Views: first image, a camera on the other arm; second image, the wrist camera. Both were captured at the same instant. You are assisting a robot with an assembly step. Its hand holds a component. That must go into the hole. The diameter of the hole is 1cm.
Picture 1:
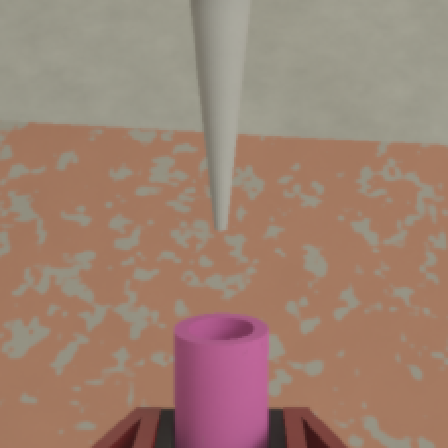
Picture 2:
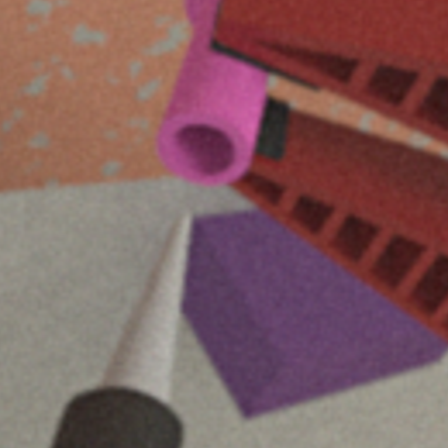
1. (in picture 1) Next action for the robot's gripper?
It's lined up and straight, so slide it straight in.
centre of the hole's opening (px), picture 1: [221, 328]
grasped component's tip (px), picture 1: [220, 229]
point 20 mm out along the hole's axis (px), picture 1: [220, 196]
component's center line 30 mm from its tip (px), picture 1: [219, 21]
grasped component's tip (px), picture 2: [183, 217]
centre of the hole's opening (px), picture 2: [203, 150]
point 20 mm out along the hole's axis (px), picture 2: [176, 241]
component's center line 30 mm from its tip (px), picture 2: [135, 386]
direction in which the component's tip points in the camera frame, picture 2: [0.04, -0.67, 0.74]
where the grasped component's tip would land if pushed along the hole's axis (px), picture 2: [203, 150]
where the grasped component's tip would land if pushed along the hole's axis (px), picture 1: [221, 328]
